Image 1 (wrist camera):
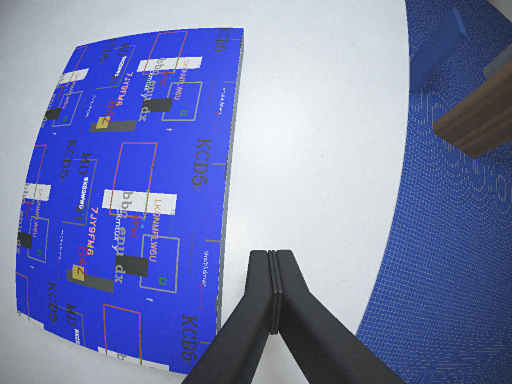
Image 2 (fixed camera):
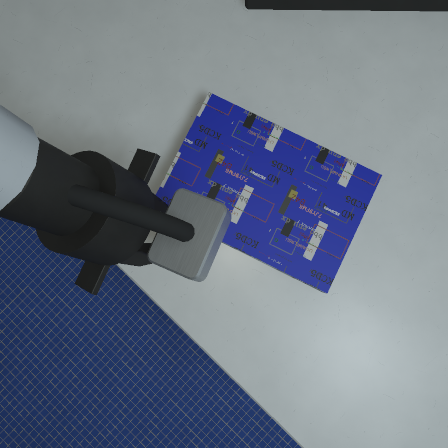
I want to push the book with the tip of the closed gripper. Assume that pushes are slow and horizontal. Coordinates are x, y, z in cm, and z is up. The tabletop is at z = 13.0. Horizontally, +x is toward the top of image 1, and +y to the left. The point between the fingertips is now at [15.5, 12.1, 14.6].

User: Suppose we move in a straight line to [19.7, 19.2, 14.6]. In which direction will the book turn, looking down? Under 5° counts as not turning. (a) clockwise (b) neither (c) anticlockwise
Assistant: b

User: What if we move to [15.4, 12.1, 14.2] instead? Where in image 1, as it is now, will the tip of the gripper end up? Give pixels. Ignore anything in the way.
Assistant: [269, 272]
